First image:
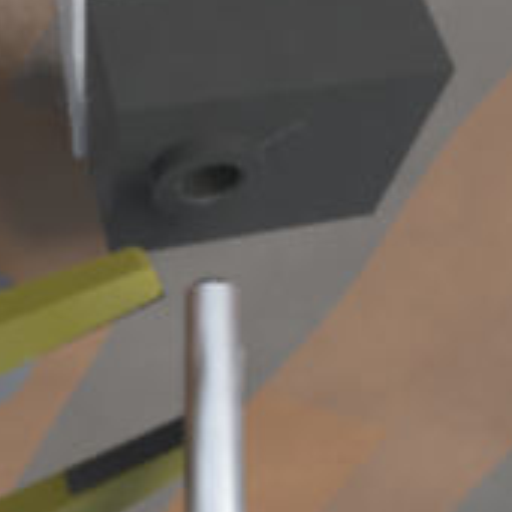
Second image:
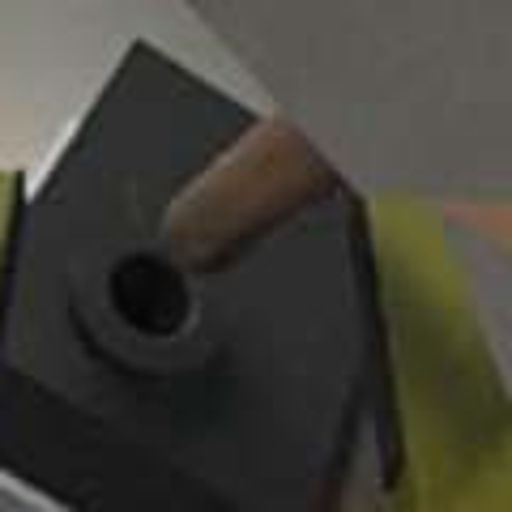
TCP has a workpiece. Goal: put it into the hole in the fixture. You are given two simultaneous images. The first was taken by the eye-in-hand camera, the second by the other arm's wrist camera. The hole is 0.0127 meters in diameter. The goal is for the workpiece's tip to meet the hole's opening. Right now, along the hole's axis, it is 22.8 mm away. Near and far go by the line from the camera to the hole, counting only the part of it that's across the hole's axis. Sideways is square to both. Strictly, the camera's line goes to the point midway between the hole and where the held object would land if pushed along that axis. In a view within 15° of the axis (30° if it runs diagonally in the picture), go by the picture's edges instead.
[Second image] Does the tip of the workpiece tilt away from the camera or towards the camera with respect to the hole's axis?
away
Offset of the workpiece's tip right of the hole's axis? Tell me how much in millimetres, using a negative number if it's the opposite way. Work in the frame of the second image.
-1
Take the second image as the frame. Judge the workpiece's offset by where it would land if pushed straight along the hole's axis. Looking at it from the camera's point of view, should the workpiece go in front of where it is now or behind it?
behind
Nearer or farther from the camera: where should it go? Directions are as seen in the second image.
farther
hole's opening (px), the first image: [210, 184]
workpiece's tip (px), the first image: [212, 286]
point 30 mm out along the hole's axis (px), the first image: [250, 321]
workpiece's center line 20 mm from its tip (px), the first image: [213, 390]
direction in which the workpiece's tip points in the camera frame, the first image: [-0.02, -0.90, 0.43]
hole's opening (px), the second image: [153, 294]
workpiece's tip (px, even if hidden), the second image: [198, 237]
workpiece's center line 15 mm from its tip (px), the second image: [249, 197]
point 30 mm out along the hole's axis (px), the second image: [256, 184]
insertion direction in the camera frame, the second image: [-0.42, 0.52, 0.74]
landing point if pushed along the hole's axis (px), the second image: [124, 316]
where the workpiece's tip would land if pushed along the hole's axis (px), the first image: [183, 182]
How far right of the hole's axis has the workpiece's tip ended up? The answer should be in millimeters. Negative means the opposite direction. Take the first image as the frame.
-5
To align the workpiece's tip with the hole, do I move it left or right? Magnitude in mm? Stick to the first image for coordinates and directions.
5 mm right
